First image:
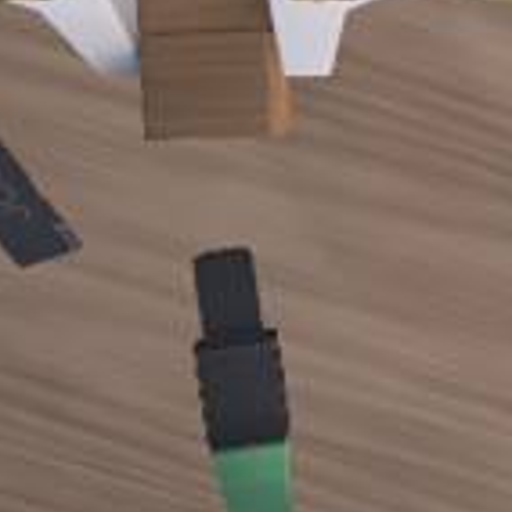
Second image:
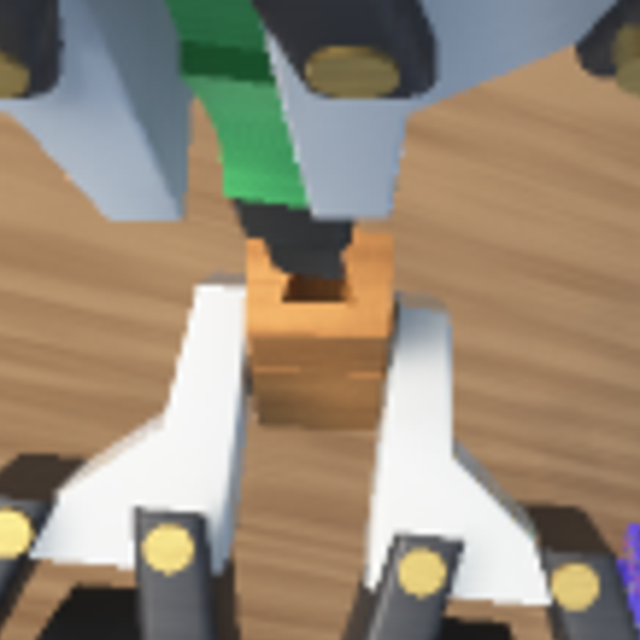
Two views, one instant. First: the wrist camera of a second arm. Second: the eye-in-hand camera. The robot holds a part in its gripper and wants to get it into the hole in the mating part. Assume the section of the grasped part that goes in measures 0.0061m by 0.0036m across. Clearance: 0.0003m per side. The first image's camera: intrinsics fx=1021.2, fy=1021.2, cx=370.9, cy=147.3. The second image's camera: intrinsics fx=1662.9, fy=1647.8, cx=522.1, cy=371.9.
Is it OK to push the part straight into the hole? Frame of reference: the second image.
No. Swing the part's rear end 6 deg right, pivoting on its tip. Twist it 9 deg counterclockwise, as seen from its rear end. Shift the part 2.4 mm away from the camera. Then slide it straight in.
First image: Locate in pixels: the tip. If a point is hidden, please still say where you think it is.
(223, 251)
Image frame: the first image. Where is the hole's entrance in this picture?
(220, 134)
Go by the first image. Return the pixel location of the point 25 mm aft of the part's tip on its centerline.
(257, 485)
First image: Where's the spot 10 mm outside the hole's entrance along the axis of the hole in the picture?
(225, 229)
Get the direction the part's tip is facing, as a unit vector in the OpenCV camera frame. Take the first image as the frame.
[-0.13, -0.99, -0.09]
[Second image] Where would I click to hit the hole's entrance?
(319, 282)
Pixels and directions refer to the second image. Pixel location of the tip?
(314, 257)
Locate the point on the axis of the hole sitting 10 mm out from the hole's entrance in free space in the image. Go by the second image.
(318, 240)
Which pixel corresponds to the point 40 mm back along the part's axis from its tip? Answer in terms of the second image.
(241, 14)
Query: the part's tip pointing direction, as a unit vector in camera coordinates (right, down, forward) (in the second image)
[-0.01, 0.31, 0.95]
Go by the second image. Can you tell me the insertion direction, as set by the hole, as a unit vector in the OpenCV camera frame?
[-0.11, 0.32, 0.94]
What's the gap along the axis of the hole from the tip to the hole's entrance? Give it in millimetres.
11.9 mm
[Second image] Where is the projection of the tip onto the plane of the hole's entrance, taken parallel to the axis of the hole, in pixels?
(315, 306)
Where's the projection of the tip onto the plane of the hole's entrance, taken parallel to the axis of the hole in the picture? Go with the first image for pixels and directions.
(217, 136)
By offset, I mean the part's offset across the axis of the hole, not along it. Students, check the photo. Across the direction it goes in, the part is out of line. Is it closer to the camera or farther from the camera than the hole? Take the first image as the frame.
Closer
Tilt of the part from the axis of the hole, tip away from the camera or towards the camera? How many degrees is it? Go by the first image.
Away, 1 deg
